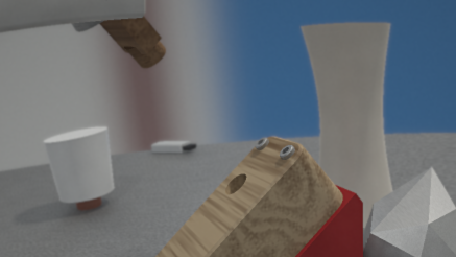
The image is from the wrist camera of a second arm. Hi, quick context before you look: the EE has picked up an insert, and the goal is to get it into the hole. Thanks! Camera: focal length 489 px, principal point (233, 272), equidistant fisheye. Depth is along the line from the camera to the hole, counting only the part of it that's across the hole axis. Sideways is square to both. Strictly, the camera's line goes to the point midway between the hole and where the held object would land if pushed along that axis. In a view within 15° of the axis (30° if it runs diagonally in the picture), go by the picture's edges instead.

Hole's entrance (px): (235, 184)
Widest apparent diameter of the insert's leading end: 30 px
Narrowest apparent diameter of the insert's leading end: 12 px
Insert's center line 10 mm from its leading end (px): (133, 34)
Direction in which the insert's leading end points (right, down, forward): [0.48, 0.43, 0.76]
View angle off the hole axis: 65°
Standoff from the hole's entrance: 52.5 mm
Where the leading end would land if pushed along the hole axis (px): (264, 171)
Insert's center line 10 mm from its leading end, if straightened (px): (130, 35)
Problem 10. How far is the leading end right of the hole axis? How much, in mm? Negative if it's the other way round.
10.0
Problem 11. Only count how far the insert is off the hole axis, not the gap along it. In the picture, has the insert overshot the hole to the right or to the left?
It has overshot to the right.
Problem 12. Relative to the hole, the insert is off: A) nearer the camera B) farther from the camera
A
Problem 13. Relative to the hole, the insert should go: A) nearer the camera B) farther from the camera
B
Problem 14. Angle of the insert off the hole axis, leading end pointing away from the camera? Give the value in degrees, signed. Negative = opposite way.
18
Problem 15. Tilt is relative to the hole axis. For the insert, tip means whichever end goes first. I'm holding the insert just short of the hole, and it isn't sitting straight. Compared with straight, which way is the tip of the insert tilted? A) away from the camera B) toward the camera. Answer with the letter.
A
